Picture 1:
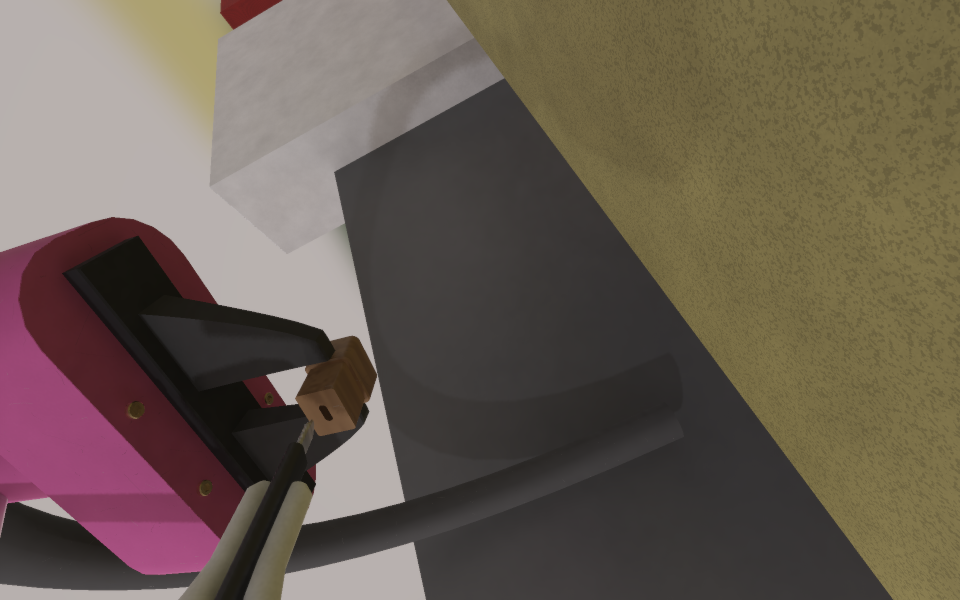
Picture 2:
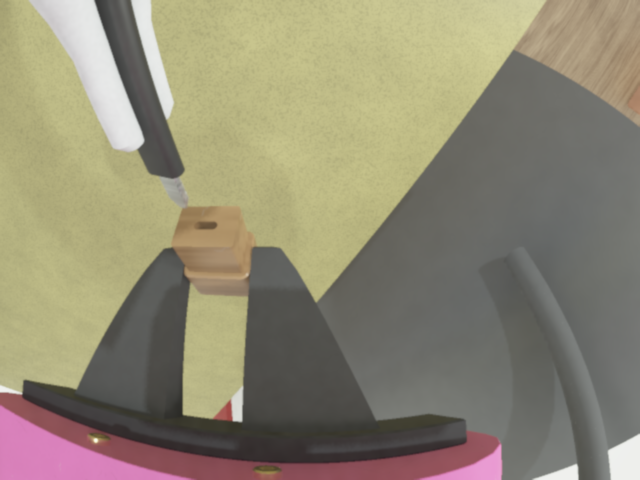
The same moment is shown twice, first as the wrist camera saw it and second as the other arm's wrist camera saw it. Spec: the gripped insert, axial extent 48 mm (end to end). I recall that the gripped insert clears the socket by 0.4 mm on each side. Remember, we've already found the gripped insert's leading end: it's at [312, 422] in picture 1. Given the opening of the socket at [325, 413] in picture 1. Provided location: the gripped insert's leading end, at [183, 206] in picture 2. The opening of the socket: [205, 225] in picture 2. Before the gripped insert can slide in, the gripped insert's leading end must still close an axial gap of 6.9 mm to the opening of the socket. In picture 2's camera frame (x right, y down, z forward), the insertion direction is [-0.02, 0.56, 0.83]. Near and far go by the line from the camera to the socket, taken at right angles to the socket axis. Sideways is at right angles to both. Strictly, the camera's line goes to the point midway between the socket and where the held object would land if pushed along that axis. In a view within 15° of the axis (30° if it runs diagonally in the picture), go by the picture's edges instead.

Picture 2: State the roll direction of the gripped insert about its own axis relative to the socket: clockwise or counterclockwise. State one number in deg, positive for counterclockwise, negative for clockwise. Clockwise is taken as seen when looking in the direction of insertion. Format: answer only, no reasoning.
-17

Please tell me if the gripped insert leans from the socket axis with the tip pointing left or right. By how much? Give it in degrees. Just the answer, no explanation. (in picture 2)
0°

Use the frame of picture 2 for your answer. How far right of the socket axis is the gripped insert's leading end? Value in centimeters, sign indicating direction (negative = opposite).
-0.3

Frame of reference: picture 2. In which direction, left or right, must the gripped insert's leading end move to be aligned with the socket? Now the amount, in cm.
0.3 cm right
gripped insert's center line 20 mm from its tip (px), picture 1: [284, 485]
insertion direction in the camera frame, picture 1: [0.01, -0.49, 0.87]
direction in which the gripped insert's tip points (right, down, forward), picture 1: [0.01, -0.49, 0.87]
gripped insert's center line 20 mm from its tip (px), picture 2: [150, 134]
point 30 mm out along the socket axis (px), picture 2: [160, 117]
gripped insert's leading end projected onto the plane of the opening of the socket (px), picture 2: [192, 225]
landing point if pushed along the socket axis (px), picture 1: [320, 404]
